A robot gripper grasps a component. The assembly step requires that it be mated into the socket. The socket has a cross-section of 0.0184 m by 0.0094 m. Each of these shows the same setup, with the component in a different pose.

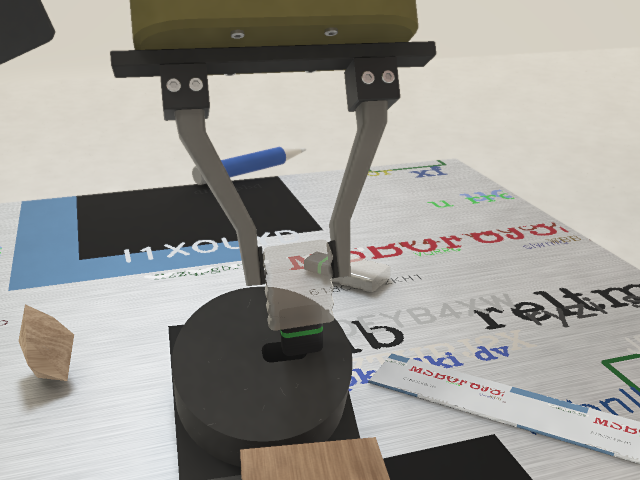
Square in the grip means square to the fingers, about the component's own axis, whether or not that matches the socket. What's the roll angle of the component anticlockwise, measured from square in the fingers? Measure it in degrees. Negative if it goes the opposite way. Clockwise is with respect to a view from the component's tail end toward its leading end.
-0.5

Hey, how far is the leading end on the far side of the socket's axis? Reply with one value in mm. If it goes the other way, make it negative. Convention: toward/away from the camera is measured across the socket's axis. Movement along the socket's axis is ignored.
1.7
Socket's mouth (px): (284, 351)
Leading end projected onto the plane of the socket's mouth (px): (302, 349)
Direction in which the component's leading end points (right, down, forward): [0.03, 0.81, 0.59]

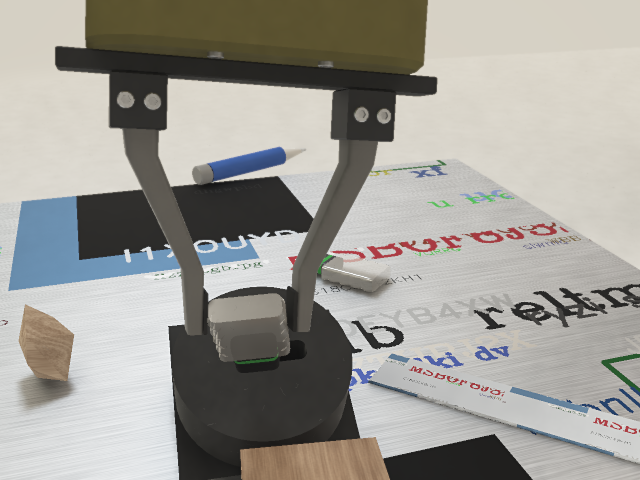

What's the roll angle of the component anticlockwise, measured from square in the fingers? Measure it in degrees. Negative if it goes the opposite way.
-2.4

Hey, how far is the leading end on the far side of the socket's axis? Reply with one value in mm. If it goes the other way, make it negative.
-12.7
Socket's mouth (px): (284, 351)
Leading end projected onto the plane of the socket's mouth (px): (257, 376)
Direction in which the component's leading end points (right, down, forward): [0.01, 0.50, 0.87]

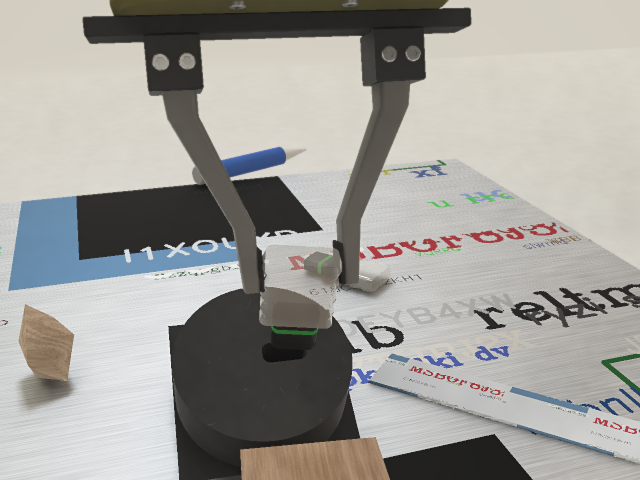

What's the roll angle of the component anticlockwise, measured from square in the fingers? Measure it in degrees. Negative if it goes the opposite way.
-10.7

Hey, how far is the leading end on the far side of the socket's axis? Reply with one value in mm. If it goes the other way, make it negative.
-9.9
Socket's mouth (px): (284, 351)
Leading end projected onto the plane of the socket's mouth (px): (289, 372)
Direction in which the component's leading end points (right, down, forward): [-0.09, 0.65, 0.75]
